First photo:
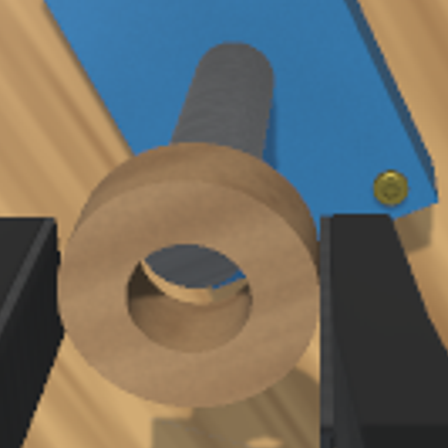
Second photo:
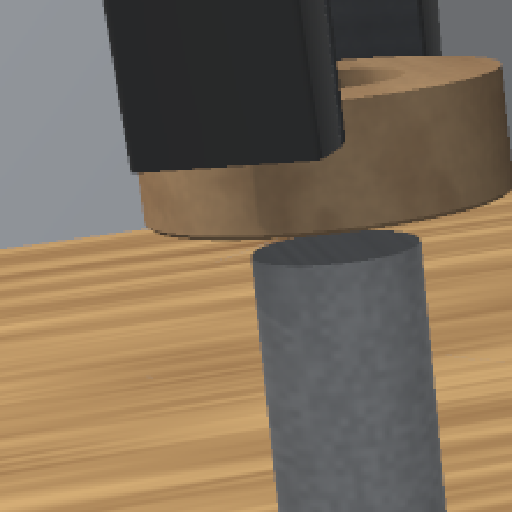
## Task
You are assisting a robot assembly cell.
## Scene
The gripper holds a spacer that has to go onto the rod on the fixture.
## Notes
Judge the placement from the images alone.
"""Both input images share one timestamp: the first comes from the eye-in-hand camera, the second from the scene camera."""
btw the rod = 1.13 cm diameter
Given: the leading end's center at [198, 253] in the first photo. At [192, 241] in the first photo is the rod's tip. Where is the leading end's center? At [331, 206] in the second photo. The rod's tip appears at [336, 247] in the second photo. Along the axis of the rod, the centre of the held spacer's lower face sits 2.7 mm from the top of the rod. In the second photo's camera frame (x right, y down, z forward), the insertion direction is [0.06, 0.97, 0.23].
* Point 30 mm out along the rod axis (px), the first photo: [139, 445]
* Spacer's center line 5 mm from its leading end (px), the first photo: [192, 279]
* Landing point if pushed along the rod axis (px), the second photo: [334, 244]
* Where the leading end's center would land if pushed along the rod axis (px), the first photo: [201, 239]
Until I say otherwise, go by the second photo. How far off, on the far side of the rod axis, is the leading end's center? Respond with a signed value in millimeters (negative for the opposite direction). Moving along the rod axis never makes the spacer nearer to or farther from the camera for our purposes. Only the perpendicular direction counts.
1.0
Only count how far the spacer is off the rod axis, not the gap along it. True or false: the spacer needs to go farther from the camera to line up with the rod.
False
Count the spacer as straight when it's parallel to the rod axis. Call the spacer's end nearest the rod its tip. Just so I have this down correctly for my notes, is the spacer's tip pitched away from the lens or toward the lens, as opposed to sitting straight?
Toward
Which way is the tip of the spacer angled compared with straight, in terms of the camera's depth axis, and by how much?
Toward the camera, 2°
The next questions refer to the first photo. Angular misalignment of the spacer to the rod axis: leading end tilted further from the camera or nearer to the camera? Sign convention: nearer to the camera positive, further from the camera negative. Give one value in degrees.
-1
